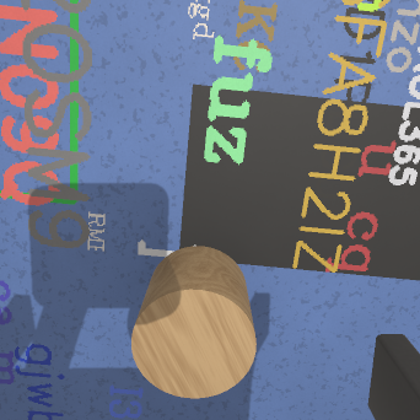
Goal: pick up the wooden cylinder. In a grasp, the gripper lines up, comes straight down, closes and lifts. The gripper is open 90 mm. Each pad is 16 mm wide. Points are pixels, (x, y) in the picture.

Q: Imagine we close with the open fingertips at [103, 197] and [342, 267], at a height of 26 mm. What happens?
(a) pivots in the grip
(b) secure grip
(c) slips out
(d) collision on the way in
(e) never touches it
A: e
